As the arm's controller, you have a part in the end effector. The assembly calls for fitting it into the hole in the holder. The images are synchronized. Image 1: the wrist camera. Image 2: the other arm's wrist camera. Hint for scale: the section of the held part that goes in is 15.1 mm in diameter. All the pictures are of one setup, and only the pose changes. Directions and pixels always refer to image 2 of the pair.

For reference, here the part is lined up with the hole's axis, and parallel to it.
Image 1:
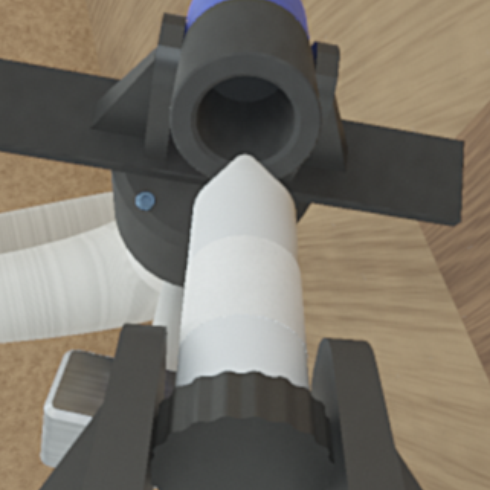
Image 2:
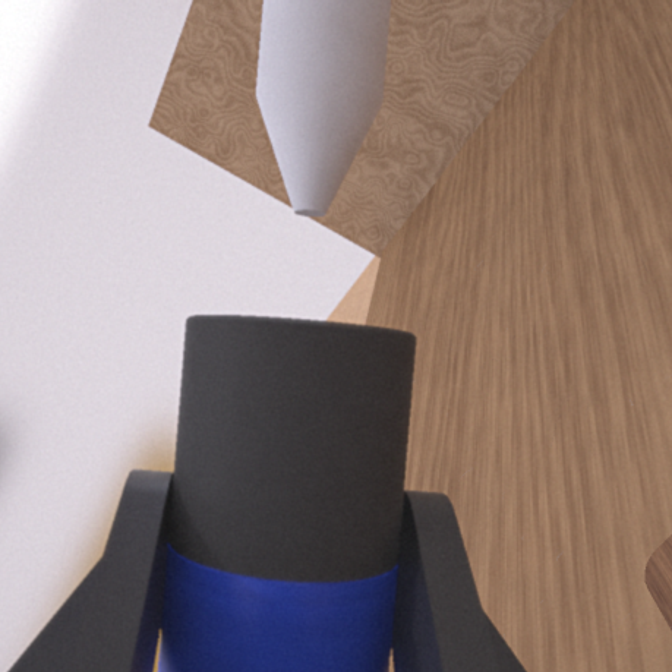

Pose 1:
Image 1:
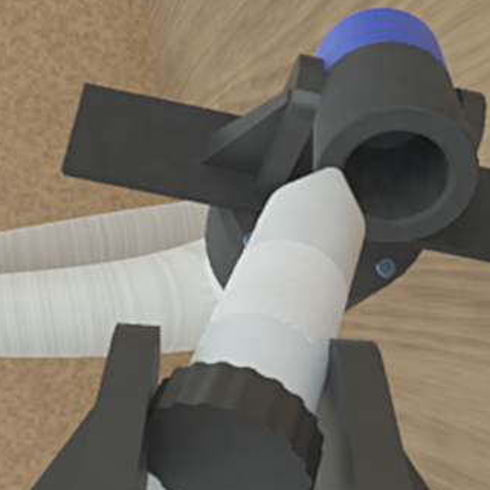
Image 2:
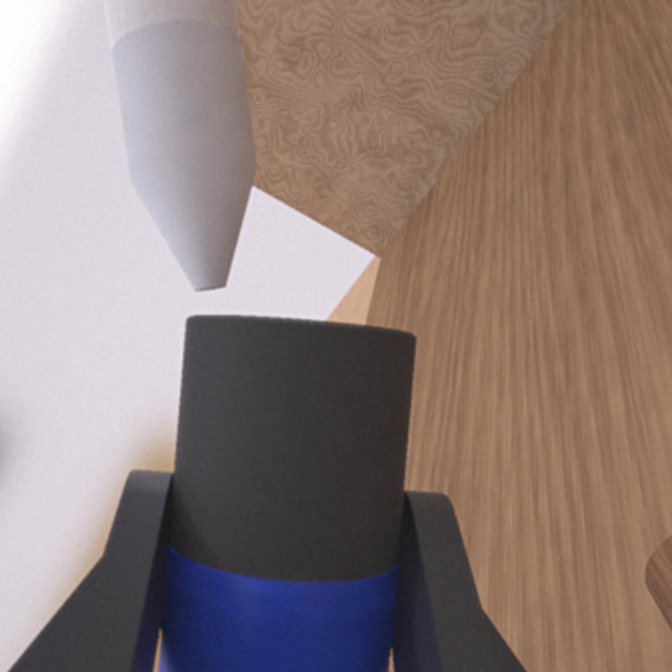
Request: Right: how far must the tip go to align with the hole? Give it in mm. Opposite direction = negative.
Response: 11.1

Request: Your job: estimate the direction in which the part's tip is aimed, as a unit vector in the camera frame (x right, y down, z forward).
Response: [0.13, 0.99, 0.04]
